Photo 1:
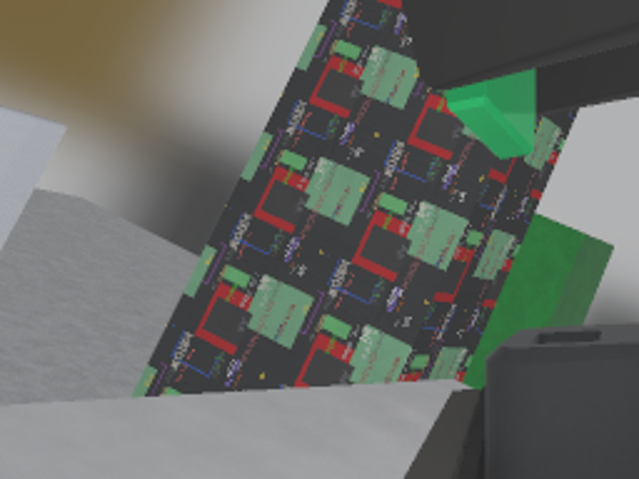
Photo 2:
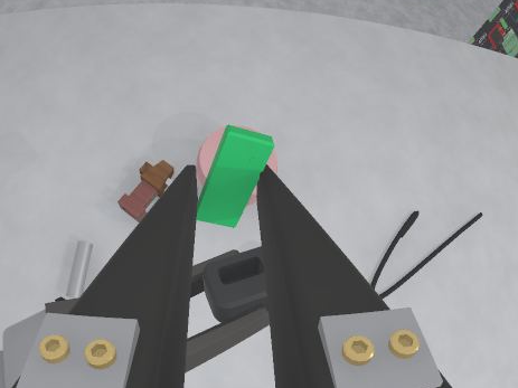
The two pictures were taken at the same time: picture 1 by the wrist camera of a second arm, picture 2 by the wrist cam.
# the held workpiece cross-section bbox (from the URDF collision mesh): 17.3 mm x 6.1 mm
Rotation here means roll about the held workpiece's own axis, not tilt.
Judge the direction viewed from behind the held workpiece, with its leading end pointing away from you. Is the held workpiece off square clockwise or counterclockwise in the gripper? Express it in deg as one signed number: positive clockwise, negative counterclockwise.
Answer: -2.6
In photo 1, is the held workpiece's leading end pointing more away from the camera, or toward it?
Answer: toward
